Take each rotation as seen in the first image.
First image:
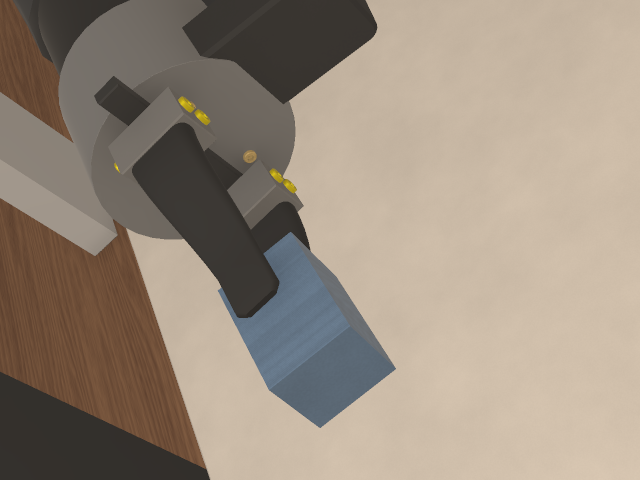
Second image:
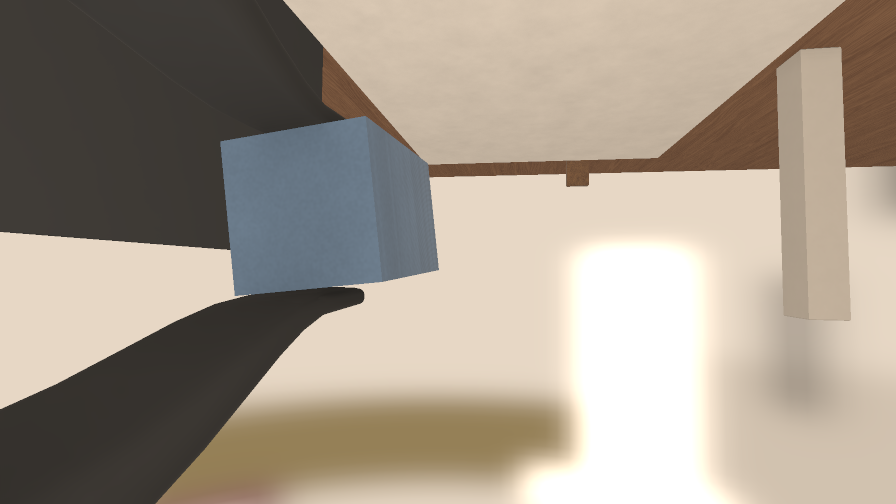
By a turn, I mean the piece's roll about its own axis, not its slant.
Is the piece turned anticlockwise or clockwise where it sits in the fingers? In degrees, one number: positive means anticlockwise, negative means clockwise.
-6
